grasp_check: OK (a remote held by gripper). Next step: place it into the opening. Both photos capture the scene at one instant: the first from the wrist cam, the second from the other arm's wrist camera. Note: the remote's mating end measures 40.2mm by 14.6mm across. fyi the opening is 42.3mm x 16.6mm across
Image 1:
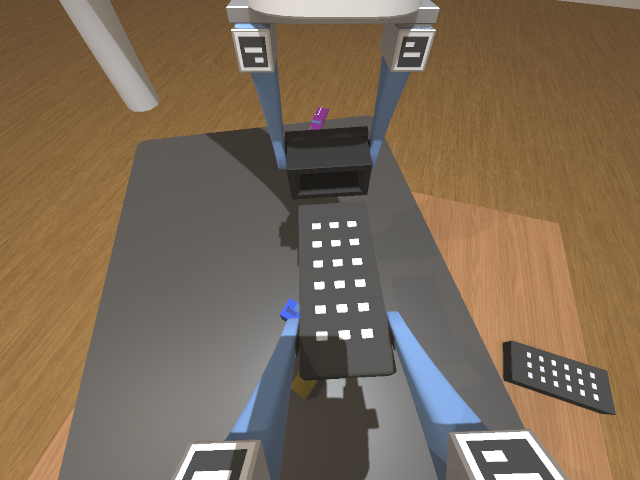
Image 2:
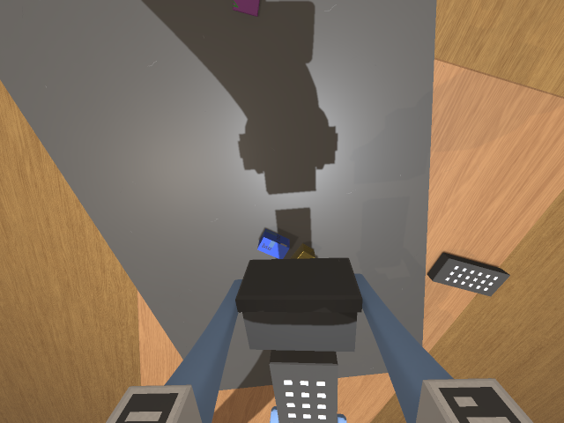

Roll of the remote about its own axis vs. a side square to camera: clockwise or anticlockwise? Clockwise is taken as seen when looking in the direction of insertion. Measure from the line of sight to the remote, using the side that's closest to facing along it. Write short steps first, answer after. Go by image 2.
Across its tip, its midline runs from (271, 351) to (335, 353)
Square to the camera, that would run from (271, 353) to (334, 350)
So it's rolled about 4° anticlockwise
Answer: Anticlockwise
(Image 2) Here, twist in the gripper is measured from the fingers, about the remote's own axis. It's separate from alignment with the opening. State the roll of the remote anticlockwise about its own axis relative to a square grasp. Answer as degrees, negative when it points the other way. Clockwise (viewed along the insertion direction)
-3
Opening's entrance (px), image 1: (329, 183)
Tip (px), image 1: (331, 210)
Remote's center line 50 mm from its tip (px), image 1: (338, 284)
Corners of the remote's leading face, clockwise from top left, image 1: (299, 205), (364, 201), (361, 214), (302, 218)
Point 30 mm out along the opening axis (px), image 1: (332, 219)
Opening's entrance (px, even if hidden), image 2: (301, 327)
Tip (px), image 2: (302, 352)
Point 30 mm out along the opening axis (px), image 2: (303, 362)
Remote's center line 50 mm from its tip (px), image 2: (306, 400)
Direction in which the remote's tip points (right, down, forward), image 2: [-0.09, -0.91, -0.40]
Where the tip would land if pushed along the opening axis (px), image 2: (301, 326)
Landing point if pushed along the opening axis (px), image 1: (329, 184)
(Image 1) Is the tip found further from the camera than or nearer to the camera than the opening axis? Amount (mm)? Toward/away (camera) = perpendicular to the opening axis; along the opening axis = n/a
Further, 1.0 mm
